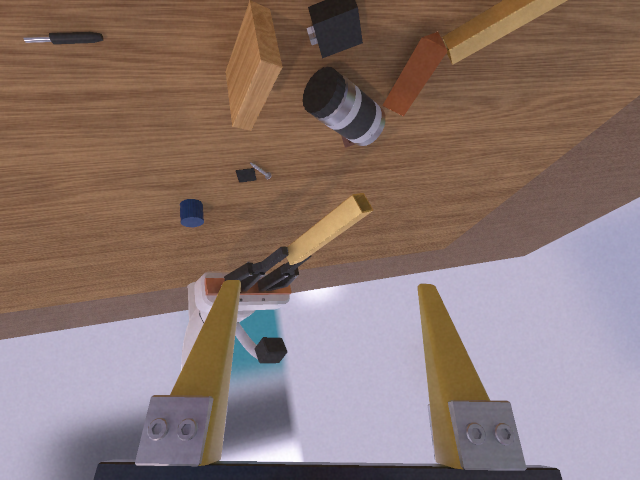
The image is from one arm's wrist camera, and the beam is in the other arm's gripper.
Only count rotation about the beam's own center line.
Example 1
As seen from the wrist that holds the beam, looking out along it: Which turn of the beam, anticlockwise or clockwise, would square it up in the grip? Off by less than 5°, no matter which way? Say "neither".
anticlockwise
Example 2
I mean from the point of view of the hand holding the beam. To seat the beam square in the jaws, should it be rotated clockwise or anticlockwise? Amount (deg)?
anticlockwise, 19°
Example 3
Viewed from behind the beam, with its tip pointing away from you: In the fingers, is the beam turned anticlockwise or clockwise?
clockwise
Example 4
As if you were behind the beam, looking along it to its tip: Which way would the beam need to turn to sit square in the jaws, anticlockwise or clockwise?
anticlockwise
